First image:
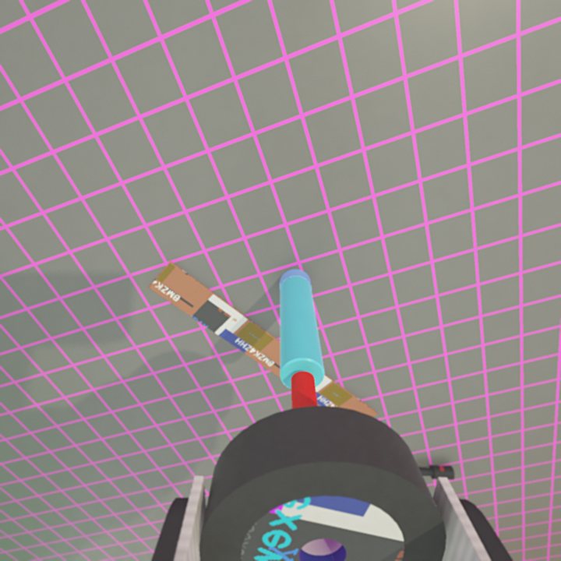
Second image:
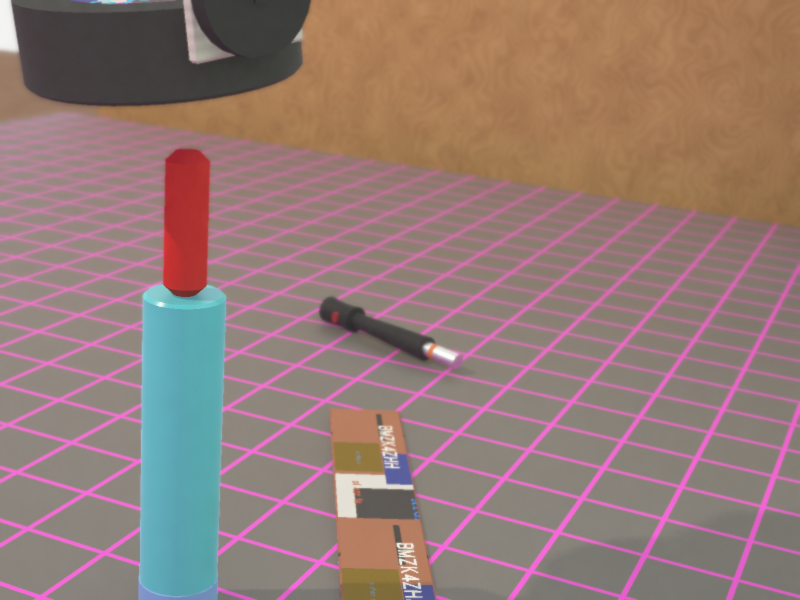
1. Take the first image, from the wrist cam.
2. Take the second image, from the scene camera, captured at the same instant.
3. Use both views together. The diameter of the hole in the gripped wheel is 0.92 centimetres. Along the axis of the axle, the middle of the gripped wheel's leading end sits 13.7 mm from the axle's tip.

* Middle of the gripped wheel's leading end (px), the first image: [314, 486]
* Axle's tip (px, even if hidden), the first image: [307, 446]
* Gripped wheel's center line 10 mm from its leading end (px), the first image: [319, 530]
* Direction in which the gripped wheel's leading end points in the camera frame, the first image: [-0.02, -0.34, 0.94]
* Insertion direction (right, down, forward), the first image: [0.00, -0.48, 0.88]
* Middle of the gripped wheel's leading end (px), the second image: [166, 73]
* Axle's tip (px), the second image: [187, 150]
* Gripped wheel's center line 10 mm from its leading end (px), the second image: [159, 15]
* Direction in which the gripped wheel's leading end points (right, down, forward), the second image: [0.04, 0.92, 0.39]
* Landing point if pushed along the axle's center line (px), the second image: [165, 152]
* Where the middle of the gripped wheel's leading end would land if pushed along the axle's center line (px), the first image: [310, 435]
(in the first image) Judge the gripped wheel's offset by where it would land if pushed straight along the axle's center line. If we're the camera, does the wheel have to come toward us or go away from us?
away from us
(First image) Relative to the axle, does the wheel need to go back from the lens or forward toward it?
Back from the lens, 4.7 mm.
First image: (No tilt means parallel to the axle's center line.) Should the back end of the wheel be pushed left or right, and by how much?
Left, 2°
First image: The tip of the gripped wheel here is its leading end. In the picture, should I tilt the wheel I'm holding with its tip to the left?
No
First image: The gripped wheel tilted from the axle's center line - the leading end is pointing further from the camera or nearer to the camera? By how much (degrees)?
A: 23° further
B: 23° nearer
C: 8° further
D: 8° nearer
C
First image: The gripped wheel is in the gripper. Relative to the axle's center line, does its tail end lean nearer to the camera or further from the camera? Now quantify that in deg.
8° nearer
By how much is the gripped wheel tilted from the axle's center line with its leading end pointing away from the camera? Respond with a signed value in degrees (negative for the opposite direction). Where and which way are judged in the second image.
4
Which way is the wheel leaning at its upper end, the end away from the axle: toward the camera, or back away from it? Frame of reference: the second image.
Toward the camera
